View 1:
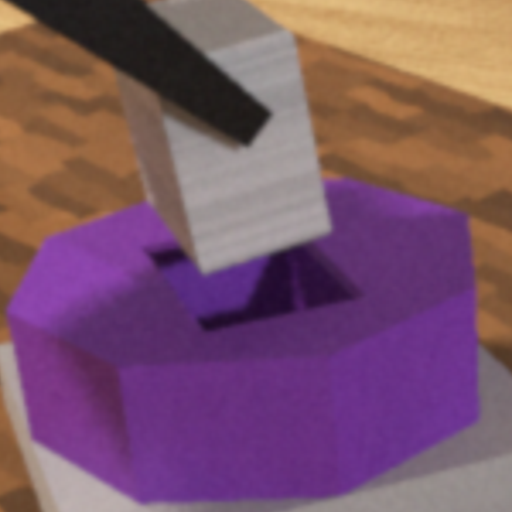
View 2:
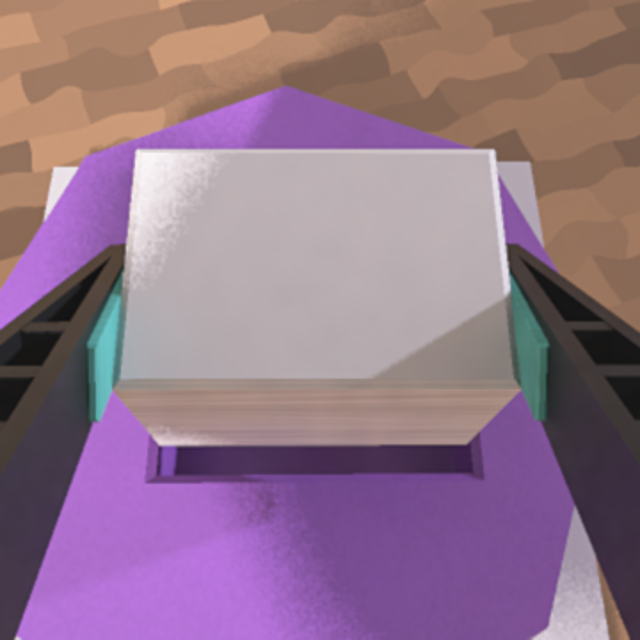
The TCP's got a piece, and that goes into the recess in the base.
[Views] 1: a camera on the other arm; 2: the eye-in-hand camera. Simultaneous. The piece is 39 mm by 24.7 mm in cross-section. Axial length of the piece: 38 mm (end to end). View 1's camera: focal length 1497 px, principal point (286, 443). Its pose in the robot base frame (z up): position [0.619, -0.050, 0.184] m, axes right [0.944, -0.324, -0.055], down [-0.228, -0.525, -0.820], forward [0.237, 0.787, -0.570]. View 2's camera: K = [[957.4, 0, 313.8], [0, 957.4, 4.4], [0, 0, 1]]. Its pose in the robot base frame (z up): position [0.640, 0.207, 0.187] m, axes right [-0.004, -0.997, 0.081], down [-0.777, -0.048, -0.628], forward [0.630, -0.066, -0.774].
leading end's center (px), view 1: (235, 218)
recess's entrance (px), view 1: (247, 270)
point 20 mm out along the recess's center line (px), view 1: (236, 170)
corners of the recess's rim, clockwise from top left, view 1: (147, 247), (283, 220), (358, 295), (206, 329)
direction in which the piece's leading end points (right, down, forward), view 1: [0.19, 0.82, 0.54]
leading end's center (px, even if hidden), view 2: (313, 346)
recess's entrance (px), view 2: (313, 363)
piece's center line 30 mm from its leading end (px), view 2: (315, 281)
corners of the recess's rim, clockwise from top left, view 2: (173, 270), (454, 267), (474, 470), (154, 473)
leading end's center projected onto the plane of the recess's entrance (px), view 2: (314, 372)
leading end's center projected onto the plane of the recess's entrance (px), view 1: (241, 271)
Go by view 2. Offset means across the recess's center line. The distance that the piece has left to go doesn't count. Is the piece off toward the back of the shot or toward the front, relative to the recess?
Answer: Toward the front
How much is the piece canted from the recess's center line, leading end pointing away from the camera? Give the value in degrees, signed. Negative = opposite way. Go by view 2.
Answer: 7
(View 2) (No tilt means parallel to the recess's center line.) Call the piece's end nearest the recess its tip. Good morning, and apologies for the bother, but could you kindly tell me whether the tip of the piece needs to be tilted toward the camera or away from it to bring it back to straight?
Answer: Toward
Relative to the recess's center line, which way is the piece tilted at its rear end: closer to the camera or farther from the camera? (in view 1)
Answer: closer
